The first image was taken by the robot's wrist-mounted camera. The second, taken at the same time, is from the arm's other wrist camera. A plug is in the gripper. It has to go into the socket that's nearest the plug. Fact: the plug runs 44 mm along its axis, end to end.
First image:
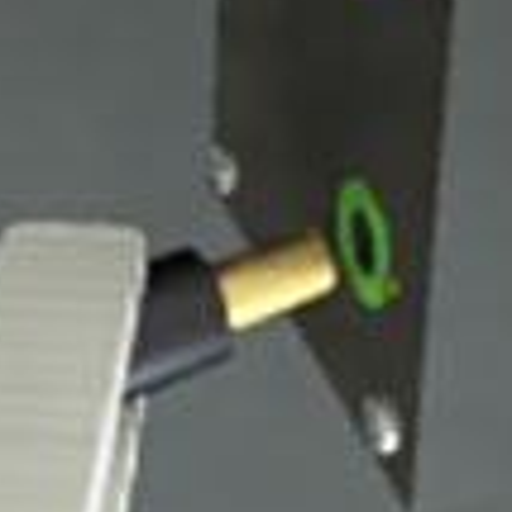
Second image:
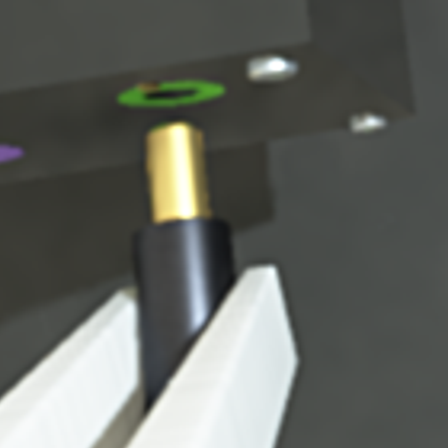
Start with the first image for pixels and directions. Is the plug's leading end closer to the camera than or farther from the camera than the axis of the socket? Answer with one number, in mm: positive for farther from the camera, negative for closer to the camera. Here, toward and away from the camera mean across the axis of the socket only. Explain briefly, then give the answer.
The first image: leading end at (322, 255), socket at (363, 242)
The second image: leading end at (173, 129), socket at (171, 94)
Let g be the gap along the axis, d the offset away from the first image's camera, and s the offset downward in the first image
s ≈ 0.3 mm
In the first image it looks 3.4 mm out along the axis: 0.94 g + 0.35 d = 3.4
In the second image it looks -0.2 mm across the axis (right is positive): 0.85 d + 0.53 s = -0.2
Solving: g = 3.8 mm, d = -0.4 mm
Answer: -0.4
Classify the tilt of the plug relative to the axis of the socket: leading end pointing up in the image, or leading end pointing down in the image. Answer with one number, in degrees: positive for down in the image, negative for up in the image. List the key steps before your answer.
Leading end at (322, 255)
10 mm back along its center line: (215, 299)
If it were straight, that would be at (205, 279)
The difference has a component of 21.4 px down in the image
At about 12.88 px/mm, that's 21.4 / 12.88 = 1.7 mm
Its tail end leans asin(1.7 / 10) = 10° that way, so its leading end points up in the image
Answer: -10
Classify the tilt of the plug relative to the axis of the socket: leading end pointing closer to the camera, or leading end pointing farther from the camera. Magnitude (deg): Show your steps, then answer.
If it were straight, the plug would be seen about 71° from end-on
It's seen about 65° from end-on
Its tail end leans 71 - 65 = 6° closer to the camera, so its leading end points farther from the camera
Answer: 6° farther
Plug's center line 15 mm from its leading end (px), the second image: (185, 271)
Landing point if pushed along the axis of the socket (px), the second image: (169, 93)
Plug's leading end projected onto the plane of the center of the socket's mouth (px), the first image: (366, 246)
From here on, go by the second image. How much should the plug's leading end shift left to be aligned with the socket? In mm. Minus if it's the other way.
-0.2
